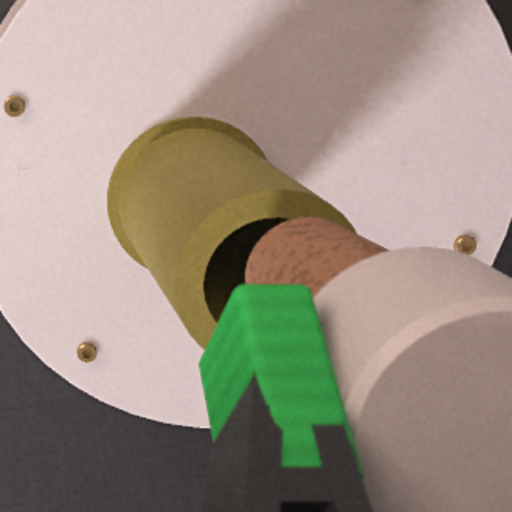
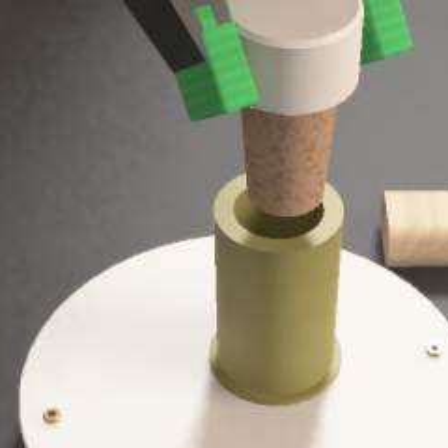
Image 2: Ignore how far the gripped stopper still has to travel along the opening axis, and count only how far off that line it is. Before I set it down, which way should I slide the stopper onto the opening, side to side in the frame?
Left
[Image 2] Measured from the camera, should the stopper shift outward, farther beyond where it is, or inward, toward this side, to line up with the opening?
Outward
